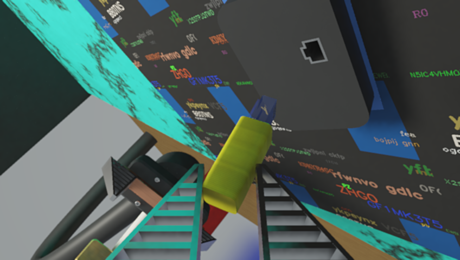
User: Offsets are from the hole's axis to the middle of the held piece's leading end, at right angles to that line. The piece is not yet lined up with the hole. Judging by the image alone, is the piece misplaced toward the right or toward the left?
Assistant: Toward the left
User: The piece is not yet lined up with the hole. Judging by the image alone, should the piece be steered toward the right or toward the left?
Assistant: Toward the right
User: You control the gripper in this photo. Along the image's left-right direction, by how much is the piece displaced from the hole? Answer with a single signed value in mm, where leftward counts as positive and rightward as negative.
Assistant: +8.9 mm
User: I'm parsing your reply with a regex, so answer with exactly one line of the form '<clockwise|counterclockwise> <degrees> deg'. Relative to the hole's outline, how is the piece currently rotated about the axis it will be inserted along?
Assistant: clockwise 28 deg
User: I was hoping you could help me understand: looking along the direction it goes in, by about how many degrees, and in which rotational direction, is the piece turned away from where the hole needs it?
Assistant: 28° clockwise
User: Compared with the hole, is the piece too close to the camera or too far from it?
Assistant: Too far
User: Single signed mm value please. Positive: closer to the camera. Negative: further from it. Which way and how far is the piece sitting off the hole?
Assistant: -3.4
